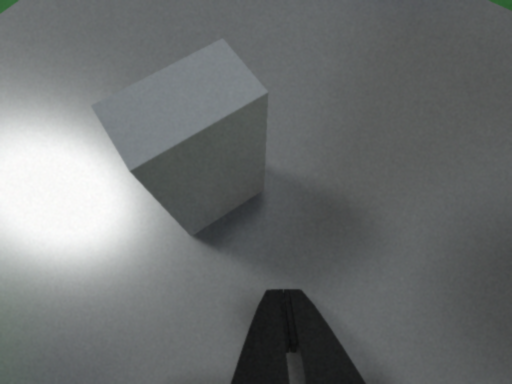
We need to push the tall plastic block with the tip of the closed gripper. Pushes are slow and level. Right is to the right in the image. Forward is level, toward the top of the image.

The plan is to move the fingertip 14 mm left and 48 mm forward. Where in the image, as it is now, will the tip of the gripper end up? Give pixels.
[249, 183]

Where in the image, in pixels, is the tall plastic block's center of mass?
[203, 160]

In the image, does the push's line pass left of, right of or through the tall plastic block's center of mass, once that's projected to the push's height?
Right of it

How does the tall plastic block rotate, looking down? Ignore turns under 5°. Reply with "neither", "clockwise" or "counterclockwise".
counterclockwise
